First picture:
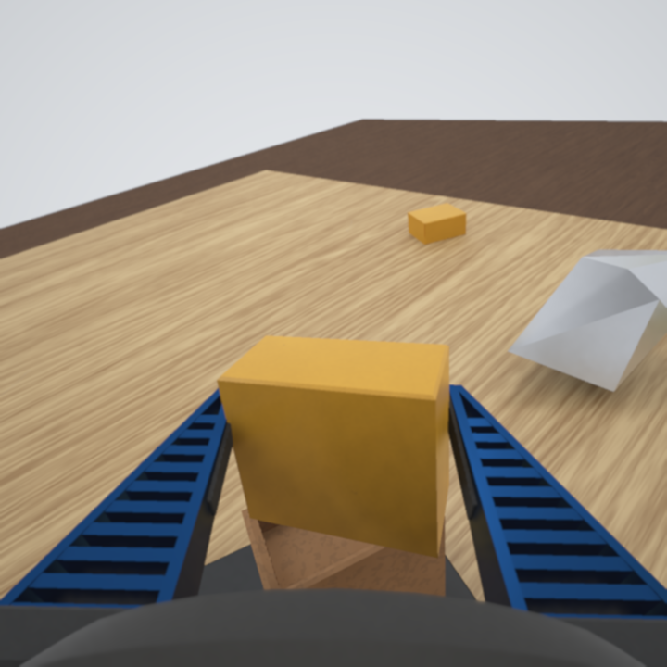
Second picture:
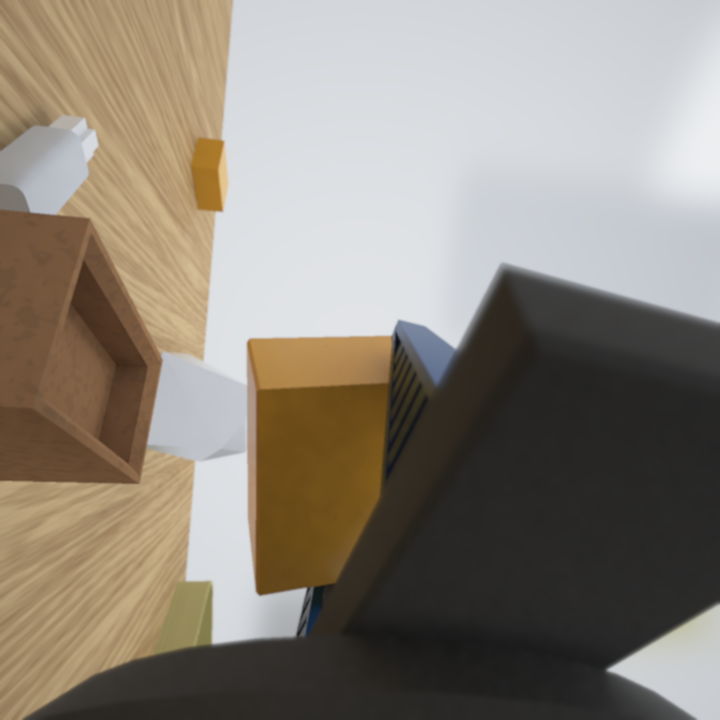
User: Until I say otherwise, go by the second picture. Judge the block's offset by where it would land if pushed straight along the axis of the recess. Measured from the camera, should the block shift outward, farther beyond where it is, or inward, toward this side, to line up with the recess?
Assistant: Outward
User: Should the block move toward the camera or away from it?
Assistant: away
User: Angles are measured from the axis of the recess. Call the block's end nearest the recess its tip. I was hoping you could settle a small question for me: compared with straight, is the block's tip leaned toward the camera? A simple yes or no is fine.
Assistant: Yes
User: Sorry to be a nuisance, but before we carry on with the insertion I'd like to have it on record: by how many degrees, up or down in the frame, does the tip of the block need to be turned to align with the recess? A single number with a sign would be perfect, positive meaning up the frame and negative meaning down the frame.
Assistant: +7°
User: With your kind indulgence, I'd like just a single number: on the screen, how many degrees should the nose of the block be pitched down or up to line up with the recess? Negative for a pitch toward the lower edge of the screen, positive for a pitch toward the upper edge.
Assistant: +7°
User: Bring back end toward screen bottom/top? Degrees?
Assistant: Toward screen bottom, 7°
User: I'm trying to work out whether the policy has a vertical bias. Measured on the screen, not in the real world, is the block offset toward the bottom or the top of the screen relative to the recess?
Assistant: Bottom
